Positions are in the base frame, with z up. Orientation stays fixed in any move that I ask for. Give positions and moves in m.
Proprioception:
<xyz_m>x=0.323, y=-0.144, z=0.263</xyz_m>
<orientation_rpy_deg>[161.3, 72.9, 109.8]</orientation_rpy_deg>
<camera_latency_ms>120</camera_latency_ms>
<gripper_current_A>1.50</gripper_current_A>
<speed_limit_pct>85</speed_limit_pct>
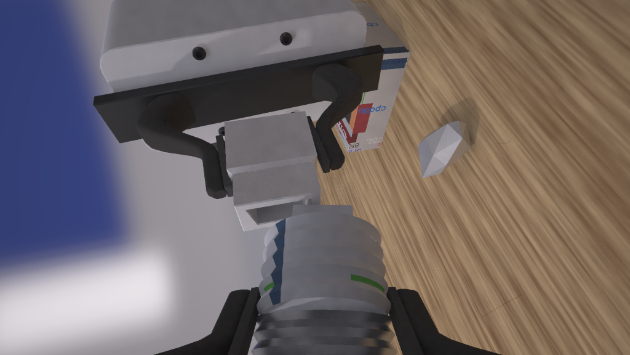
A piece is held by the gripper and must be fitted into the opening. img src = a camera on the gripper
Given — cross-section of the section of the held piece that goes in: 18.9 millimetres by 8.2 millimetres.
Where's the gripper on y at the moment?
-0.144 m
